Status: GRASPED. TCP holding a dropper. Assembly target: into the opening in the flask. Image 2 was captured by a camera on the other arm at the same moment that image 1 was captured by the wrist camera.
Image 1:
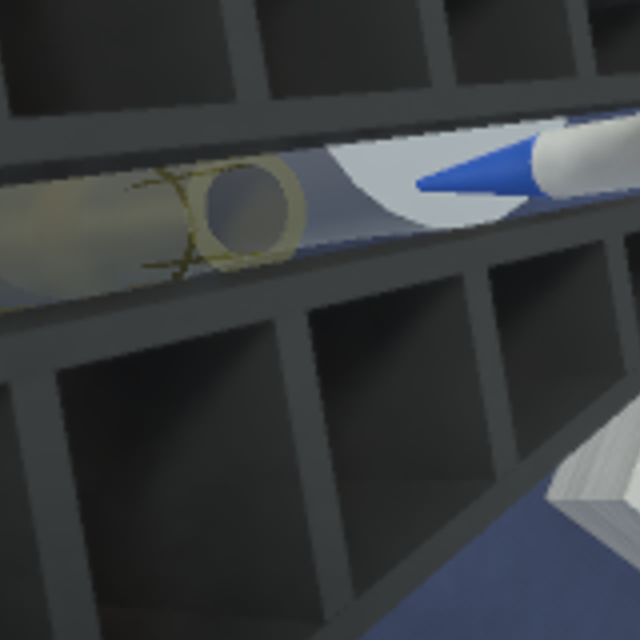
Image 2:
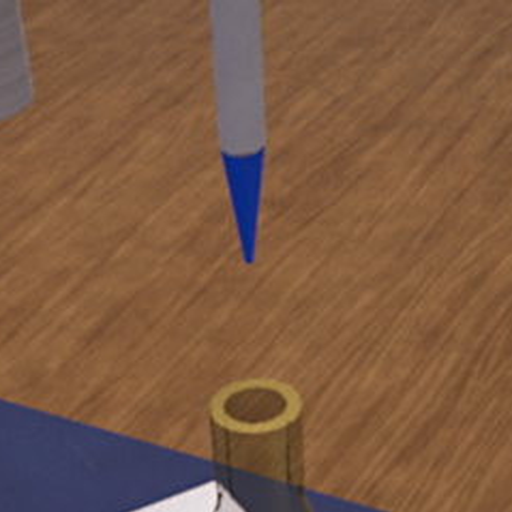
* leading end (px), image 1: (420, 185)
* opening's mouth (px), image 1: (247, 209)
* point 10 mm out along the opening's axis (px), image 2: (252, 362)
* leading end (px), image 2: (249, 262)
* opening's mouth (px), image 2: (255, 405)
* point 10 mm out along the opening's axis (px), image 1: (295, 202)
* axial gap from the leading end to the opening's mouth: 32.7 mm
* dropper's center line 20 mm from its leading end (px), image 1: (538, 166)

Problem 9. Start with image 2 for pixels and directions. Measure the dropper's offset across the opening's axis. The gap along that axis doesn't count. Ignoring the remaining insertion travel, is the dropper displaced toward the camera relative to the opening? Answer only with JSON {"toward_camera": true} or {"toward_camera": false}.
{"toward_camera": true}
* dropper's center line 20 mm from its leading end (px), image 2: (243, 159)
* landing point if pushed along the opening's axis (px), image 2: (257, 408)
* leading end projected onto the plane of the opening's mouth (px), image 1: (255, 210)

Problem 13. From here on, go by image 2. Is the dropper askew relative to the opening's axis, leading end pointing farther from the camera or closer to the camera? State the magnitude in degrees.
0 degrees
